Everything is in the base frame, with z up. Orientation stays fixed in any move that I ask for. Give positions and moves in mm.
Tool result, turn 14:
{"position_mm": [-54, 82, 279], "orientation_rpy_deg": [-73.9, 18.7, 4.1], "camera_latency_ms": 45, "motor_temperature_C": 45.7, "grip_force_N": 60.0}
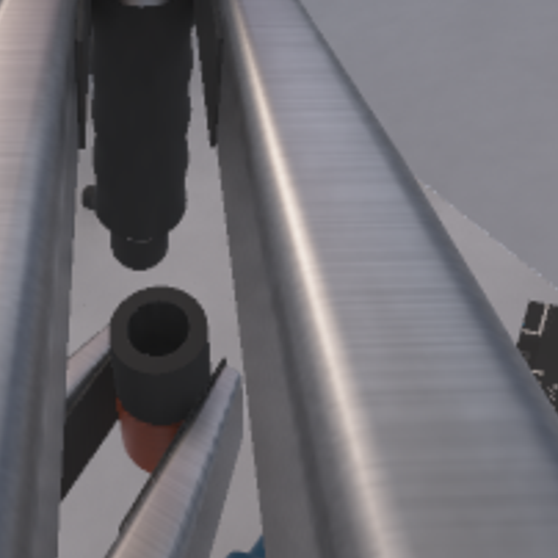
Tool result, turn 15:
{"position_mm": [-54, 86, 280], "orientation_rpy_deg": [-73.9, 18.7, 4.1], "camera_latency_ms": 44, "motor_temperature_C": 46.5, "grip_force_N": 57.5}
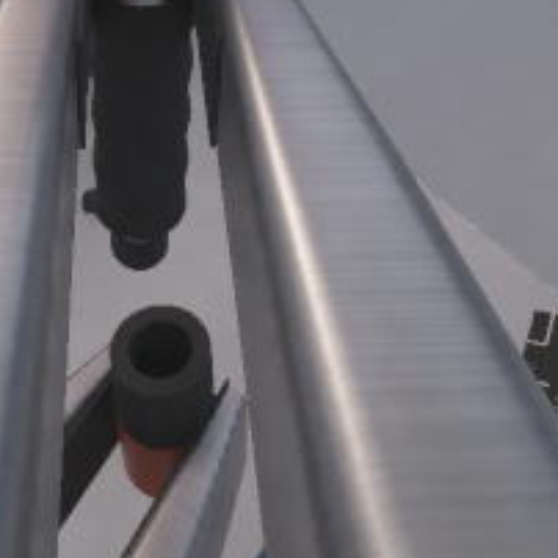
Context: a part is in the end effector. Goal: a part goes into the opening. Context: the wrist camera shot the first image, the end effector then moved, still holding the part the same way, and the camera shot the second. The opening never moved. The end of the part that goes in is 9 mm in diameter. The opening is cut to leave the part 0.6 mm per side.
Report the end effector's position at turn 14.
[-54, 82, 279]
